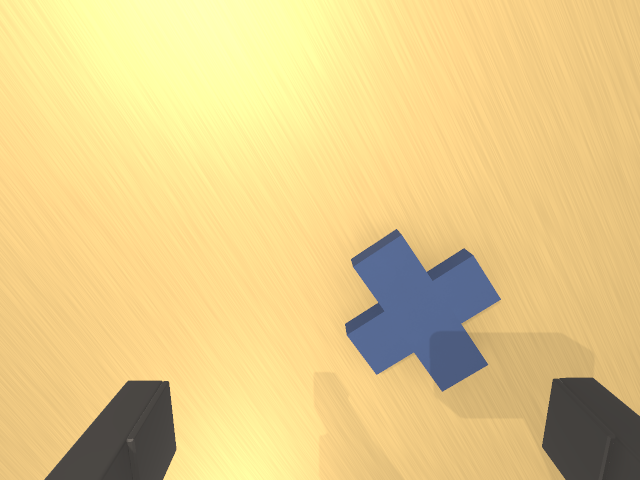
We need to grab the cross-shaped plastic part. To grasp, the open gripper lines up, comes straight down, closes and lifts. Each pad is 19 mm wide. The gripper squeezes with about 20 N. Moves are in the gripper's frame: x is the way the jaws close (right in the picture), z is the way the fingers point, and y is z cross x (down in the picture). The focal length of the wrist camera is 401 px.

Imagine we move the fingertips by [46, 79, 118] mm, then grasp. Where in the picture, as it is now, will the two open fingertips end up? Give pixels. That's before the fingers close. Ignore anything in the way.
[338, 395] and [493, 394]

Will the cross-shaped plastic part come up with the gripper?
No.
